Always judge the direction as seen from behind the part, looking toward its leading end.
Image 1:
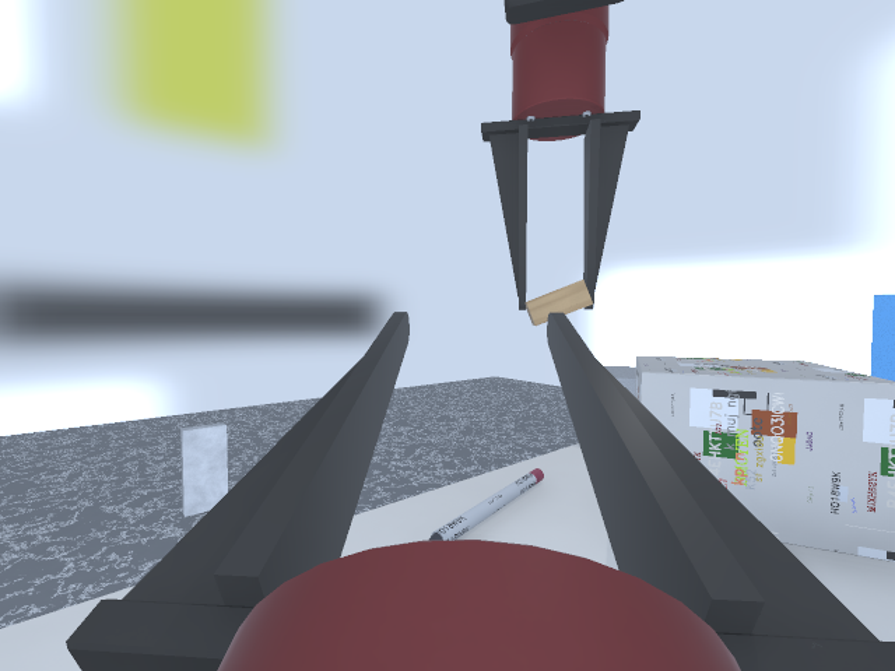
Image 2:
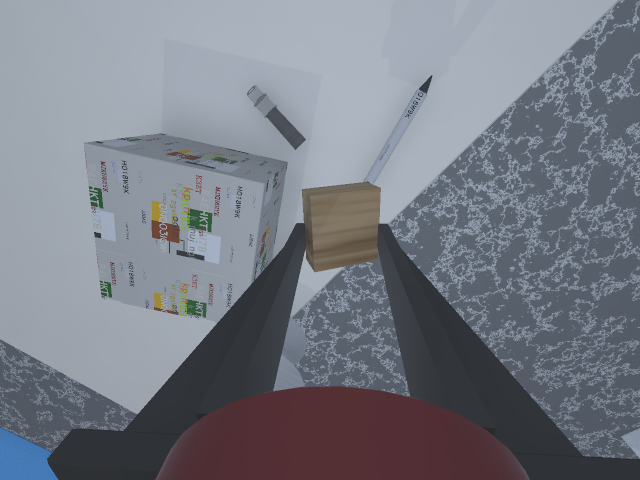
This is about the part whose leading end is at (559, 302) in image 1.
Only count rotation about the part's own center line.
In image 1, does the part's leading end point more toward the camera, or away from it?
toward
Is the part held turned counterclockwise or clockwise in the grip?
clockwise
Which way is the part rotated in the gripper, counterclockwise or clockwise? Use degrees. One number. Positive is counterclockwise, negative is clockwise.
-22
